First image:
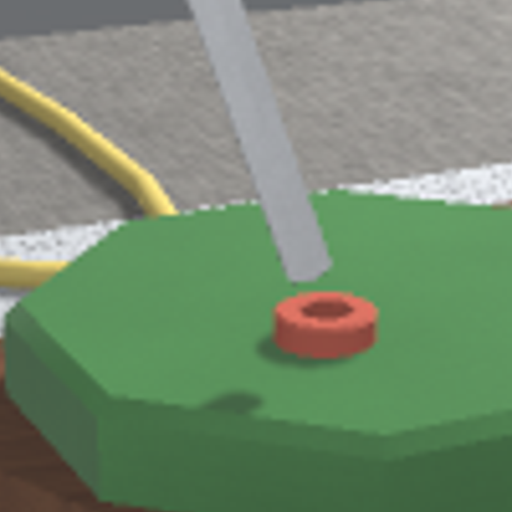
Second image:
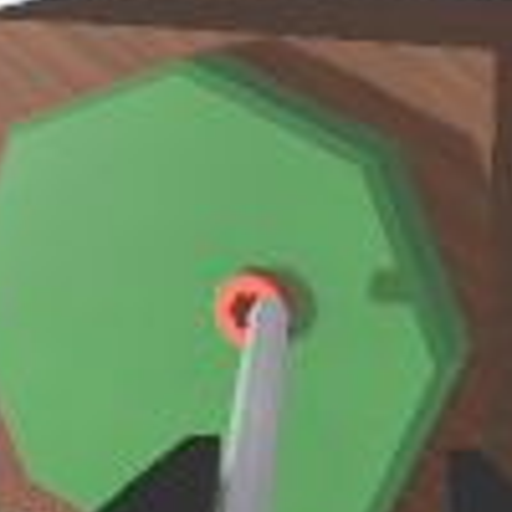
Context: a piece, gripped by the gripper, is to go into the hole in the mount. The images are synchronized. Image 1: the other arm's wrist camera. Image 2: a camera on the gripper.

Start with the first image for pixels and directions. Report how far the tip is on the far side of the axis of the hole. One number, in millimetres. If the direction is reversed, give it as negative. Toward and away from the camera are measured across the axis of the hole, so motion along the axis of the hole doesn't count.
-6.1

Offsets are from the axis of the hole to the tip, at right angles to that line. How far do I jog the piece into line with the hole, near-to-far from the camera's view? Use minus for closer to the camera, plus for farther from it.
+6.1 mm

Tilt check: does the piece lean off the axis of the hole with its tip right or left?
Right

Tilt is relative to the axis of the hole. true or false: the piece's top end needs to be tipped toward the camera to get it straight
false

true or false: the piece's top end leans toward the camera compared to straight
true

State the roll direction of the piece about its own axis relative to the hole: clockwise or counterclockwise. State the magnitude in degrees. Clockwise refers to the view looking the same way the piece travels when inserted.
Hard to tell from this view: probably between 17 deg clockwise and 19 deg counterclockwise. A closer look or another angle would help.

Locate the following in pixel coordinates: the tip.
[309, 271]

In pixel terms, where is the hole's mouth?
[325, 309]

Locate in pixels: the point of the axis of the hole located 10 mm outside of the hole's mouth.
[325, 215]

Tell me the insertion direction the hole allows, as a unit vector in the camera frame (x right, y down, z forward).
[0.00, 0.91, 0.42]

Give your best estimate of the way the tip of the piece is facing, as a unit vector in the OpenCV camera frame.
[0.29, 0.78, 0.56]

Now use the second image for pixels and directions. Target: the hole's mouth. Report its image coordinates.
[249, 312]

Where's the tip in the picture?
[269, 311]

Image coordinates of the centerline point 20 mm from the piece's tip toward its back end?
[259, 382]

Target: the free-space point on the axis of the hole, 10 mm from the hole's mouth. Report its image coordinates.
[217, 336]

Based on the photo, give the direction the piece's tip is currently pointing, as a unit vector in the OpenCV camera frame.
[0.01, -0.35, 0.94]

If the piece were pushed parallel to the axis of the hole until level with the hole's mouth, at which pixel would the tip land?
[288, 297]

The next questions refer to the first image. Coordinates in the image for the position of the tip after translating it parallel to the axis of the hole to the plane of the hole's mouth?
[309, 331]

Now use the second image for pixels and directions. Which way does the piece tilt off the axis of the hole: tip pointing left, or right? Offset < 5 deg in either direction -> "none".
Left

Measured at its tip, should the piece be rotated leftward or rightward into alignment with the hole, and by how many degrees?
Rightward, 19°

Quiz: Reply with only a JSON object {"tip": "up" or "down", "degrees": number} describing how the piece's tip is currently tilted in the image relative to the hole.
{"tip": "up", "degrees": 6}

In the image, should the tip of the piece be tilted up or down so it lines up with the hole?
down
